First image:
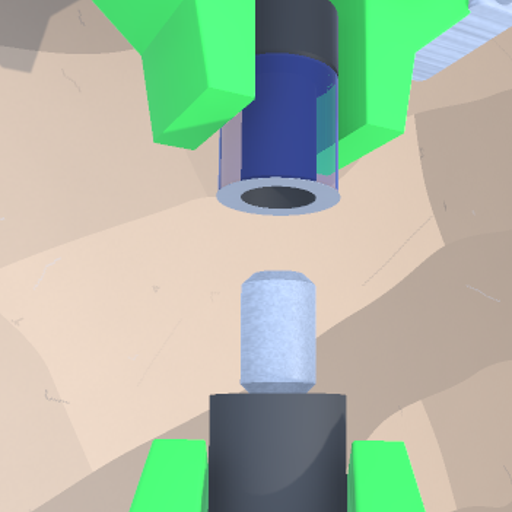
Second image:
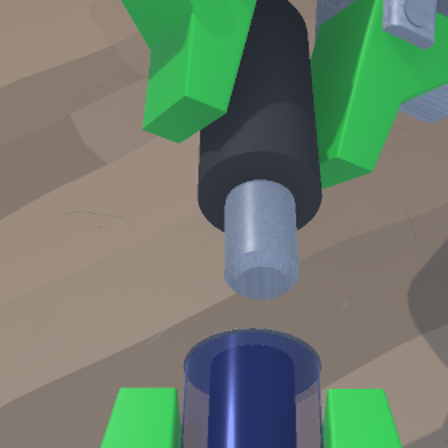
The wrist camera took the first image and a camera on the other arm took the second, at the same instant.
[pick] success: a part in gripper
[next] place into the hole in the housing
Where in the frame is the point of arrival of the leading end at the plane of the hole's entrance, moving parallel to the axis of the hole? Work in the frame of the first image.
(279,191)

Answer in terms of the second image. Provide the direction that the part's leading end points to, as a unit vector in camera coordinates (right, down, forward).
[0.03, 0.75, -0.66]

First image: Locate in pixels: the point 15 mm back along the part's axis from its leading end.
(278,404)

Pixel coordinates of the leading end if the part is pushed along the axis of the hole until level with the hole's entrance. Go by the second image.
(262,357)

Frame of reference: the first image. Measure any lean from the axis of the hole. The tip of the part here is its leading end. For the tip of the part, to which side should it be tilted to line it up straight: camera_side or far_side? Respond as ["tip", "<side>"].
["tip", "far_side"]

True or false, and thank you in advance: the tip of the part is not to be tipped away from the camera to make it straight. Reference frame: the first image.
False

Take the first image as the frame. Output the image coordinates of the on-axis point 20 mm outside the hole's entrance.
(277,361)

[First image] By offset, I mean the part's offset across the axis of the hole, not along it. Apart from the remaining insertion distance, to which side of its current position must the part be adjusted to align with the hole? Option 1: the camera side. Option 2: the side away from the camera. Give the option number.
2

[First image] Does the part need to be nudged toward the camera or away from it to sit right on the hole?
Away from it

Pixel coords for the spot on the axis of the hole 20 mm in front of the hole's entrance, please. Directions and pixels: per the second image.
(253,231)

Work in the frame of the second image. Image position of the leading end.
(262,283)

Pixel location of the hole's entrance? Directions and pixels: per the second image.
(252,368)

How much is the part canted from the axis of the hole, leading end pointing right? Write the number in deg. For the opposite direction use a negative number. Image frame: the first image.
0

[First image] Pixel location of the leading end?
(278,275)

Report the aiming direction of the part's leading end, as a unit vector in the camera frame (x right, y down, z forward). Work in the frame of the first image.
[0.00, -0.99, 0.12]

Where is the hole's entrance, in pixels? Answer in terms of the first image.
(278,197)

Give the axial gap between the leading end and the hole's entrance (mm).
10.1 mm

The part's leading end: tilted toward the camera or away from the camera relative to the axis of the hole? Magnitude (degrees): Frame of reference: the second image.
toward, 1 degree
